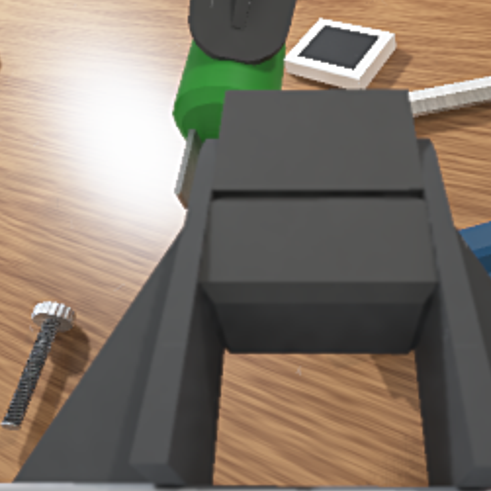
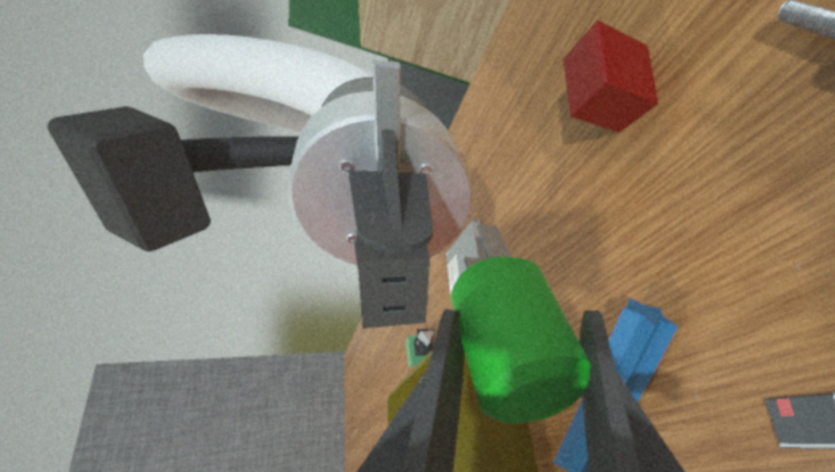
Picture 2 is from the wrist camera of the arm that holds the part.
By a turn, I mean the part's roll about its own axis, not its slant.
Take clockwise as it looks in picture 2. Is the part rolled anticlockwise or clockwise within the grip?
clockwise
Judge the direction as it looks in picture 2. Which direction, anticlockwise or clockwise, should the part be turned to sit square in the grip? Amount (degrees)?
anticlockwise, 23°
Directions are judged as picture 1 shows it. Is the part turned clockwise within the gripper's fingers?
no
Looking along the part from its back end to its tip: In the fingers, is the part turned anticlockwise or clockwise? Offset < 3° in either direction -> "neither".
clockwise
